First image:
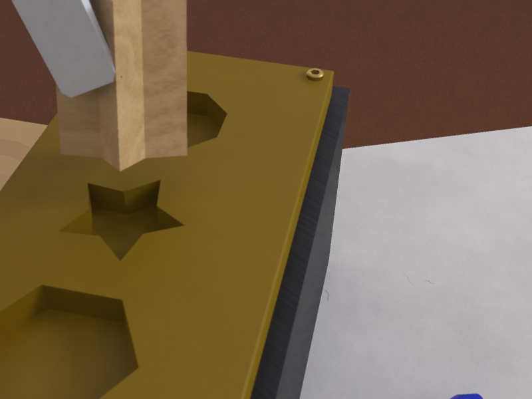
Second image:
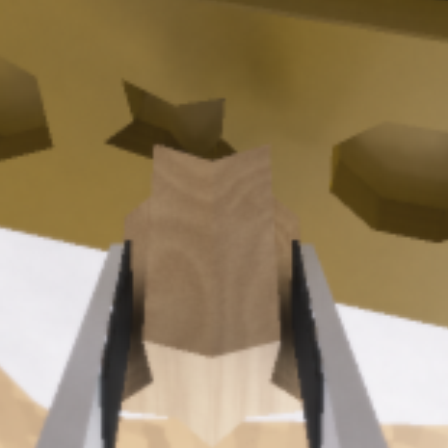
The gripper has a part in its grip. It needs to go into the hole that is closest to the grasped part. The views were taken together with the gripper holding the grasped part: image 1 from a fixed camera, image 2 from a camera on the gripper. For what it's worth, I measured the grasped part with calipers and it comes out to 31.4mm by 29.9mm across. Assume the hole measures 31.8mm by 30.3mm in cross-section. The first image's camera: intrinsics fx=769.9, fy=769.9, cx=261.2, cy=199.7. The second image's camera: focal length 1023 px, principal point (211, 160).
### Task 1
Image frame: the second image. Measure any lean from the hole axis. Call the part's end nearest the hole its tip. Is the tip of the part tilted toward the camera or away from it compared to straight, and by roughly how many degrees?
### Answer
Away from the camera, 9°

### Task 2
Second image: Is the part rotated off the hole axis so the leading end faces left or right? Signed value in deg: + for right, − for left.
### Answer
-15

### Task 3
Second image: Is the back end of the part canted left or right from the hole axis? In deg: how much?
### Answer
right, 15°

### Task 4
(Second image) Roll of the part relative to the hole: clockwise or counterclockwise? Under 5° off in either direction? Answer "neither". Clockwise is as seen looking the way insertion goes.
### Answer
neither

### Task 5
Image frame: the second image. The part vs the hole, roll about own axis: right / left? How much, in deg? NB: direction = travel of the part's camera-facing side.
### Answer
right, 2°

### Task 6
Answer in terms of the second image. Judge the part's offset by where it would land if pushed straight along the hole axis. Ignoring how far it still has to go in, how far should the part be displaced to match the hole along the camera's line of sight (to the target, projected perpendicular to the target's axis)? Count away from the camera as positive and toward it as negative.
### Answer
+5.0 mm

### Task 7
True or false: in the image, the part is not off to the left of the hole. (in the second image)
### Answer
True

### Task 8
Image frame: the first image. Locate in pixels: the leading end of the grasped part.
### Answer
(126, 147)

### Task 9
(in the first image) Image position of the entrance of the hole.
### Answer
(122, 214)

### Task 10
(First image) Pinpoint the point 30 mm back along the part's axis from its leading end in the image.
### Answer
(121, 31)

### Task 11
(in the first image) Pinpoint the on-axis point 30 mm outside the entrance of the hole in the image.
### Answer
(110, 119)

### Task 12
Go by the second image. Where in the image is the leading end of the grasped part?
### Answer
(211, 197)

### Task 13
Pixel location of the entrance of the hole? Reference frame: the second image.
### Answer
(178, 139)

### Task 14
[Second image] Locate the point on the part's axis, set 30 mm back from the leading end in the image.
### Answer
(211, 337)

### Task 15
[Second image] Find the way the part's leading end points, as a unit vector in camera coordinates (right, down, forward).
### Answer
[0.00, -0.71, 0.71]

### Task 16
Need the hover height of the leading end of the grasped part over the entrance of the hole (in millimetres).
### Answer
13.3 mm

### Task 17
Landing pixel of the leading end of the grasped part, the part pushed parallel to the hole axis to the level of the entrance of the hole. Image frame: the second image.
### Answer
(232, 144)

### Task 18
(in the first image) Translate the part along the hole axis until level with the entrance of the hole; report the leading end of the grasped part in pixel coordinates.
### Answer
(130, 187)
